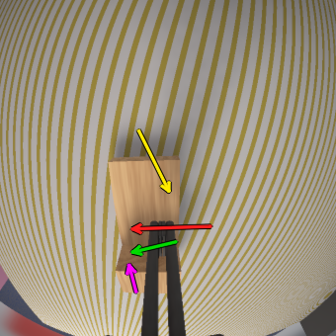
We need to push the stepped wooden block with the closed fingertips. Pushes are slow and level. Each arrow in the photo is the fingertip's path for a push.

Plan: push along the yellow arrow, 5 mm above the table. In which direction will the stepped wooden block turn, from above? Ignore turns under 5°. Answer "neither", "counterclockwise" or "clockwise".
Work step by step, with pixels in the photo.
The push goes from (138, 130) to (168, 191).
In the photo, it goes mostly down.
The center of mass is at (149, 243). Projected to the push's height, it's at (149, 235).
The push's line passes right of the center of mass.
Pushing down, right of the center of mass, turns it clockwise.
Answer: clockwise
